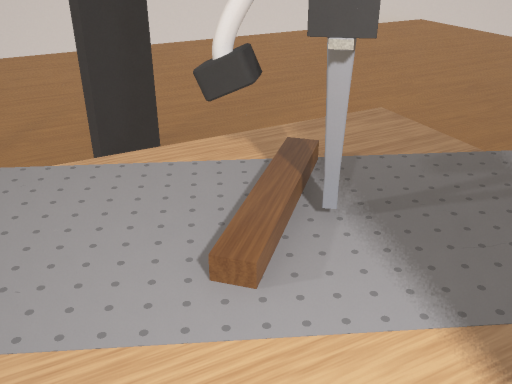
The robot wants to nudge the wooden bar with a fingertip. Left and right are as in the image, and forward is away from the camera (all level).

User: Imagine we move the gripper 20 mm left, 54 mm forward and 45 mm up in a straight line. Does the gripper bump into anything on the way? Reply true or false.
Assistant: false
